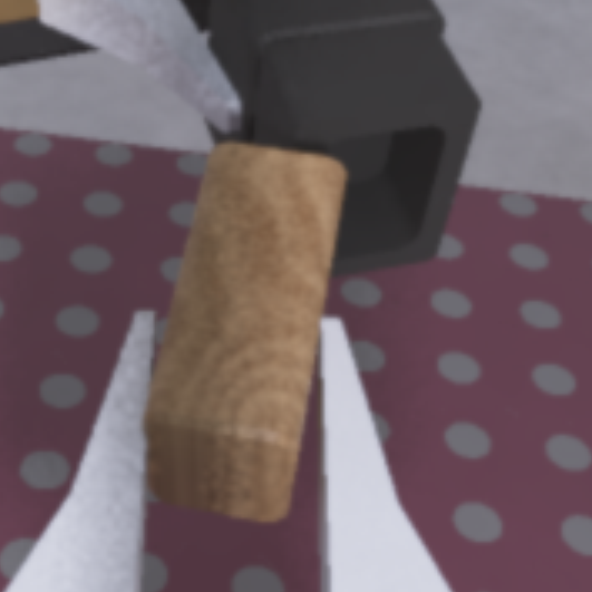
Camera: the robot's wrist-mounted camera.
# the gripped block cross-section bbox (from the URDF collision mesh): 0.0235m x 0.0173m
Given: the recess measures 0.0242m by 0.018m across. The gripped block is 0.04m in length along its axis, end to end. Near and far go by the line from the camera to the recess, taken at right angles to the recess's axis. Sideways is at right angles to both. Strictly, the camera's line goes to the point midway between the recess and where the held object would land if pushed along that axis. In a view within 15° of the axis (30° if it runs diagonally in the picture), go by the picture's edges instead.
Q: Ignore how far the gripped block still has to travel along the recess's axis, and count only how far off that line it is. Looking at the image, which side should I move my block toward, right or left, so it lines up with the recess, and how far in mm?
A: Right, 12 mm
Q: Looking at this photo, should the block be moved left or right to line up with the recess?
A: It should be moved right.
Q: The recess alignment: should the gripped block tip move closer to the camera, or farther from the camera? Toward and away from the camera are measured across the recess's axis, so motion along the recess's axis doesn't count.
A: Farther
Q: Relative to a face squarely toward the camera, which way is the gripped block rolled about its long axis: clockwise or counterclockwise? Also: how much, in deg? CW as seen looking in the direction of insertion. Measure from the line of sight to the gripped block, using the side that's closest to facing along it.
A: Counterclockwise, 4.1 deg
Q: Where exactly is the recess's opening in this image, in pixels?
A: [373, 197]
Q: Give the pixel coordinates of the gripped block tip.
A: [274, 204]
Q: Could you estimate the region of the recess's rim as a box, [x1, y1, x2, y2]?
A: [302, 122, 450, 265]
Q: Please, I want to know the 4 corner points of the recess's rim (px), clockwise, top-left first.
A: [323, 141], [450, 122], [416, 246], [302, 265]
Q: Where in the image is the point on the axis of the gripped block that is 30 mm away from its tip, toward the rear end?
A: [232, 401]
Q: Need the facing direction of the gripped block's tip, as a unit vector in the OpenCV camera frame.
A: [0.20, -0.84, 0.50]
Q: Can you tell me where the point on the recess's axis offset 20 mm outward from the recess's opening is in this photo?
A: [424, 304]
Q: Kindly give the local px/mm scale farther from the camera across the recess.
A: 4.6
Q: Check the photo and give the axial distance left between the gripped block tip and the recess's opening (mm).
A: 4 mm
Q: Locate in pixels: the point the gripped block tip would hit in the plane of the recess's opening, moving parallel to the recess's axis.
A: [265, 181]
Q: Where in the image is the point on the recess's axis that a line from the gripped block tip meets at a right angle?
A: [383, 219]
